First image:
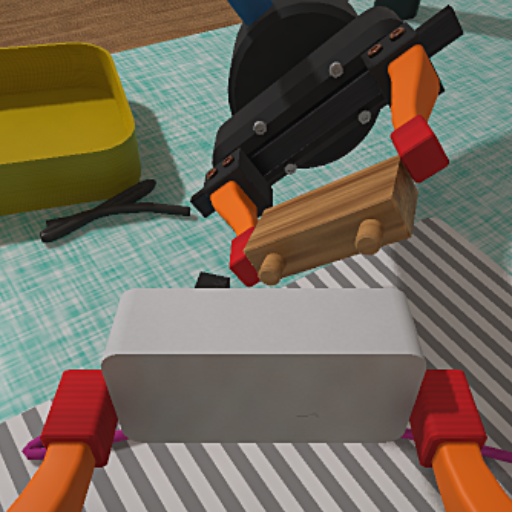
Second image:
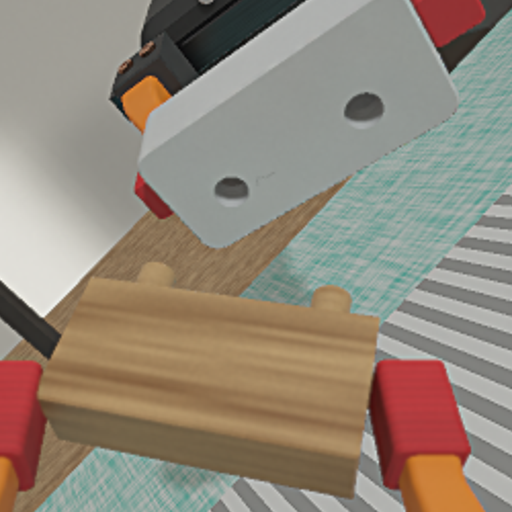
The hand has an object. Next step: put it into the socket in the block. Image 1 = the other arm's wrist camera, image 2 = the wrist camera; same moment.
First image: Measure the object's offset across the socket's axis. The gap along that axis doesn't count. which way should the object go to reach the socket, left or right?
left
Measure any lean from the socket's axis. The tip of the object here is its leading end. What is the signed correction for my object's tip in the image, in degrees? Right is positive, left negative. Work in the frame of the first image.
16°
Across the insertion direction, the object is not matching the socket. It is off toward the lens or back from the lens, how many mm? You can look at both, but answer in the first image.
Back from the lens, 1 mm.
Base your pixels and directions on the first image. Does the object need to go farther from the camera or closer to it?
Closer to the camera, by 1 mm.
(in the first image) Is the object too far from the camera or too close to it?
Too far from the camera, by 1 mm.
